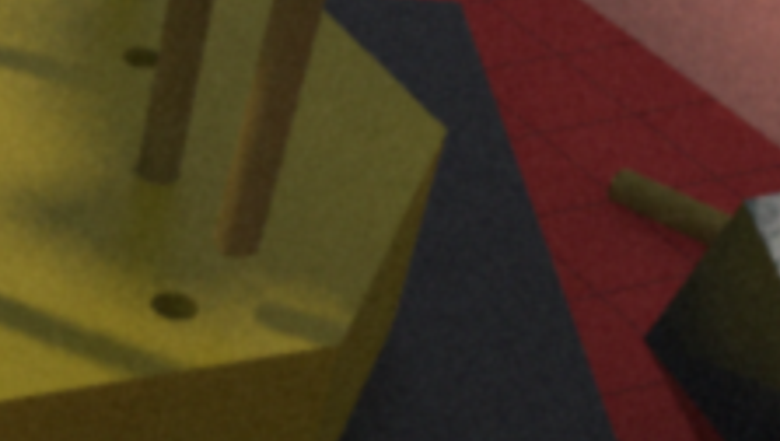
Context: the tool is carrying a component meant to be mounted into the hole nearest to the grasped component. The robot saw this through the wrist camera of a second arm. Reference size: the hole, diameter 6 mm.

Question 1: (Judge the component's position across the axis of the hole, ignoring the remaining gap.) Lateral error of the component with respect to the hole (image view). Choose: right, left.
Right
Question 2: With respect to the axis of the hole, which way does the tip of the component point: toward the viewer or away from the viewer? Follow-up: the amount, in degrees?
2 degrees toward
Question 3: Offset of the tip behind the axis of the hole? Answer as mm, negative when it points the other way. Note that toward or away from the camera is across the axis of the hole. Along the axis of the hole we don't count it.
3.8
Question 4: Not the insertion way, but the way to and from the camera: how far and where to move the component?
3.8 mm closer to the camera
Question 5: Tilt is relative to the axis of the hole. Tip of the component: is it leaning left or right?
Left.
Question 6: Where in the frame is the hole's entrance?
(174, 306)
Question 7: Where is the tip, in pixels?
(234, 246)
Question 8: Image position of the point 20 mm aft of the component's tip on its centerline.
(271, 106)
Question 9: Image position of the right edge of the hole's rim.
(198, 311)
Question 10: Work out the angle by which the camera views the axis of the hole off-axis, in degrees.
55
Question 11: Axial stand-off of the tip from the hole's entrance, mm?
7.9 mm
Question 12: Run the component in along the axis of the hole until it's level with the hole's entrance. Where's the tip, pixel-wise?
(223, 298)
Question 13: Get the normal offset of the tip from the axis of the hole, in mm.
6.7
